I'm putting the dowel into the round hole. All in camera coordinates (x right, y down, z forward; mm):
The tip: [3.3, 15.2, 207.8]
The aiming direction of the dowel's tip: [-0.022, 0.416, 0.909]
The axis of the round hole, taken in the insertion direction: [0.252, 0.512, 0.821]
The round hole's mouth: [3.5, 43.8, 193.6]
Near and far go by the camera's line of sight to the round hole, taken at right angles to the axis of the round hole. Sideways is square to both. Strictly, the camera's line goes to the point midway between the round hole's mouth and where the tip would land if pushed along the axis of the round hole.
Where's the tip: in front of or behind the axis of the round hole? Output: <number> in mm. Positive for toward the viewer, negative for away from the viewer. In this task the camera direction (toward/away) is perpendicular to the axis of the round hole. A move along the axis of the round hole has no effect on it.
-27.7
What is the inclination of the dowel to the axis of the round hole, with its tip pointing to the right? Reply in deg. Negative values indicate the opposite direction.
-10
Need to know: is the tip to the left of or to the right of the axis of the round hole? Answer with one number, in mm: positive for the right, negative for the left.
15.6
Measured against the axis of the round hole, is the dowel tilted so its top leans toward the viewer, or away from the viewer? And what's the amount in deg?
Toward, 14 degrees
